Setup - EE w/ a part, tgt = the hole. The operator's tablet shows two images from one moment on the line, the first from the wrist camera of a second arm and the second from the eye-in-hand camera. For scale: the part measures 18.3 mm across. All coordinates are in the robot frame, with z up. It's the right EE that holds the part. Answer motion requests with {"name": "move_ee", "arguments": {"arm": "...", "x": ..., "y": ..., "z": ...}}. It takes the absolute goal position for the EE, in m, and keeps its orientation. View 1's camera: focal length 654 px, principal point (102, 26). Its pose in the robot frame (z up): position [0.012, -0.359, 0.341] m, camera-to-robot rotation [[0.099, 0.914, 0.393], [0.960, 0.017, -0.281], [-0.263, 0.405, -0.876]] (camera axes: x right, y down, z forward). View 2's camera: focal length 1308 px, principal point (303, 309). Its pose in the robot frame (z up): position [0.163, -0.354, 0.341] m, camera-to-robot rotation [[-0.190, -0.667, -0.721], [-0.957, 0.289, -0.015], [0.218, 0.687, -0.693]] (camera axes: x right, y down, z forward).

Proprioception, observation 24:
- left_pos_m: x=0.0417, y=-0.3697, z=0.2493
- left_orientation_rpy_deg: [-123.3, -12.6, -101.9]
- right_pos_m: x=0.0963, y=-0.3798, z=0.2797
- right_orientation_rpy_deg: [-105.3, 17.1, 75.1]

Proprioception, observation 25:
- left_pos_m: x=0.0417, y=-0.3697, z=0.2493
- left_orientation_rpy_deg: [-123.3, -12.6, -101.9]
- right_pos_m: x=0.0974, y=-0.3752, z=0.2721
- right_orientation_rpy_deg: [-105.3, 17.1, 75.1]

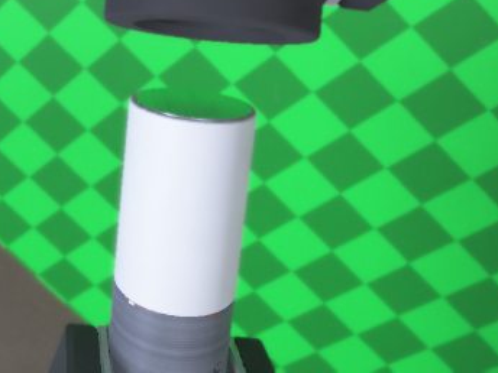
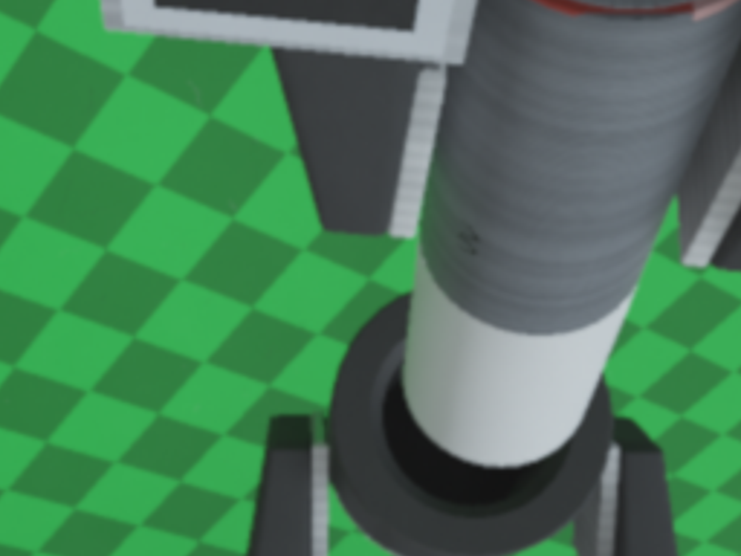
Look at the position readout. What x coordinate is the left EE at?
0.0417
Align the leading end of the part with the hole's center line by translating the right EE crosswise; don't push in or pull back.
{"name": "move_ee", "arguments": {"arm": "right", "x": 0.0967, "y": -0.3737, "z": 0.2734}}
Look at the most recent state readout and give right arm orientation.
[-105.3, 17.1, 75.1]
